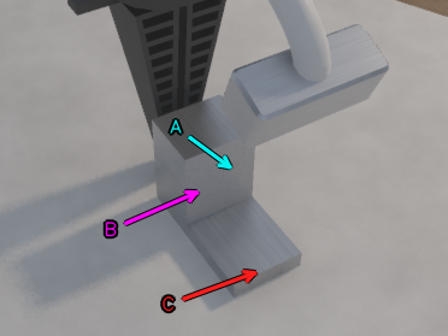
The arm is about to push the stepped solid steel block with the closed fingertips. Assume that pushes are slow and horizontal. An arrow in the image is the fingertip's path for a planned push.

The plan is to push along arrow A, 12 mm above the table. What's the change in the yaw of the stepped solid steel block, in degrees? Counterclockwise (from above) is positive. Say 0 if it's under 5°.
-12
